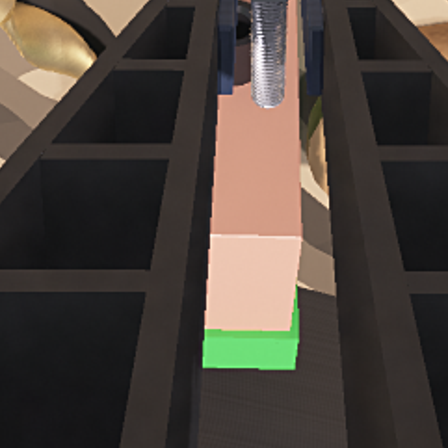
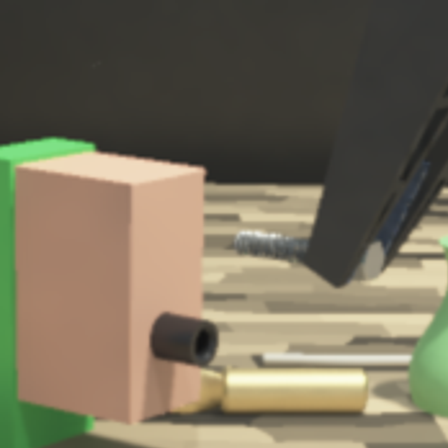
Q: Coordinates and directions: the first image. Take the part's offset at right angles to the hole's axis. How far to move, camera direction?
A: 28.1 mm away from the camera.

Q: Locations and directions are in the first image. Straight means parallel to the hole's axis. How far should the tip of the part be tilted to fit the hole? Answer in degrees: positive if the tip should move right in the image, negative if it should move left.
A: -2°

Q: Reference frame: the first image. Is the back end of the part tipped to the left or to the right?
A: left

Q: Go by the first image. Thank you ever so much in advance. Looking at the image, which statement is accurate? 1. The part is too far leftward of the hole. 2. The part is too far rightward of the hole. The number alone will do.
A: 2

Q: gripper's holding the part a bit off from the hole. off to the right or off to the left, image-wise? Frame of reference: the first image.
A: to the right

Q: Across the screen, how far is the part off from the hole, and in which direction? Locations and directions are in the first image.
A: 7.0 mm to the right
